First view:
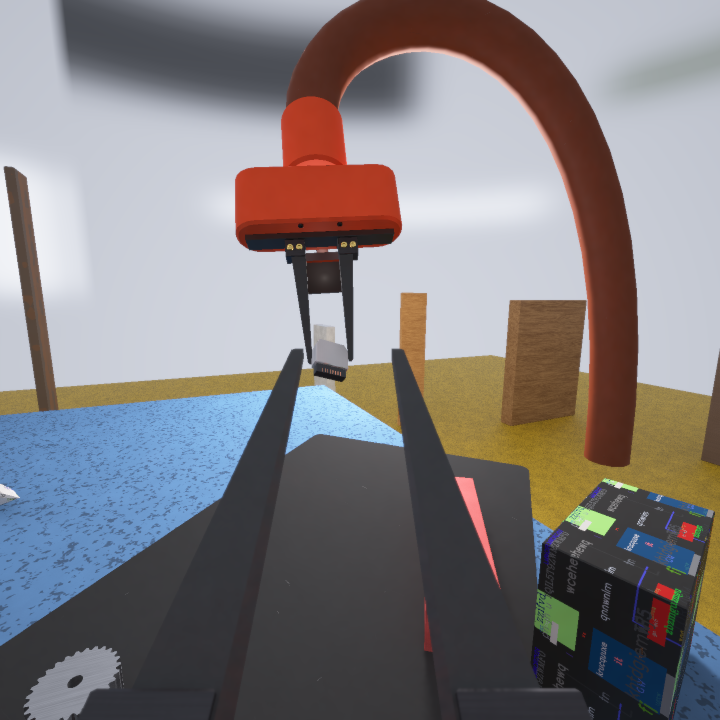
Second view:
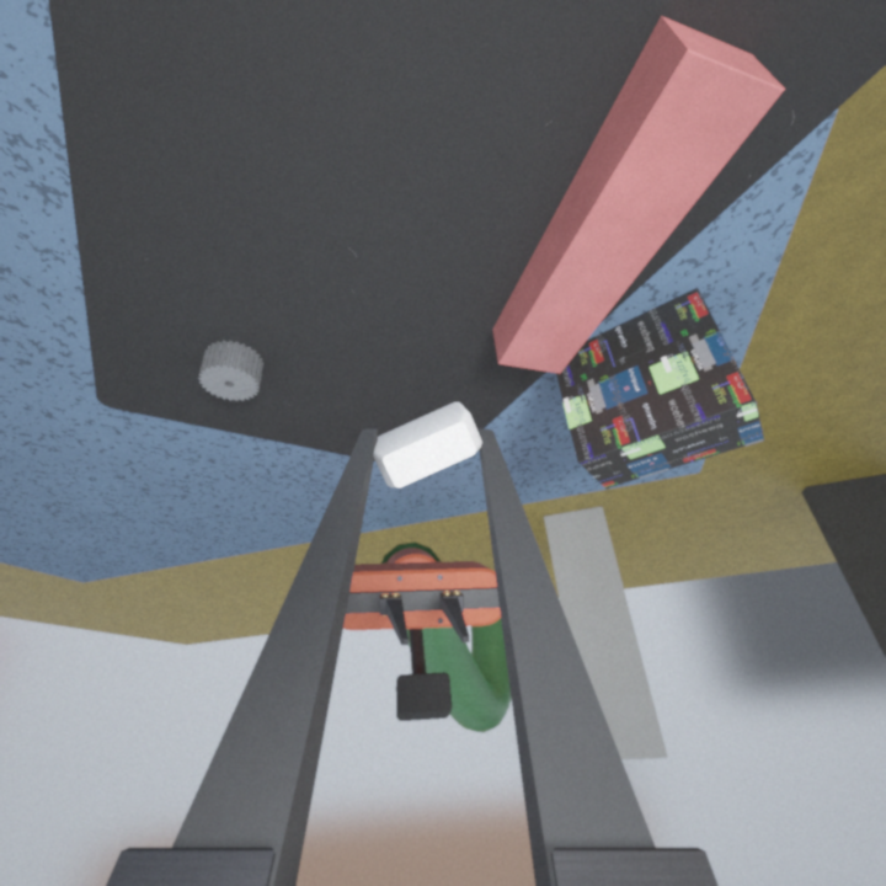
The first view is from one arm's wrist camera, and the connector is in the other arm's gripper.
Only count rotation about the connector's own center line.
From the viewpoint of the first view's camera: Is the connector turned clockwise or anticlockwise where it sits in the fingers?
Clockwise

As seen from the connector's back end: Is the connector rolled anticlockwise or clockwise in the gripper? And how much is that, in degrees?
23.7° anticlockwise

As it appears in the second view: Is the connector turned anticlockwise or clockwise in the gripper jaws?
Anticlockwise
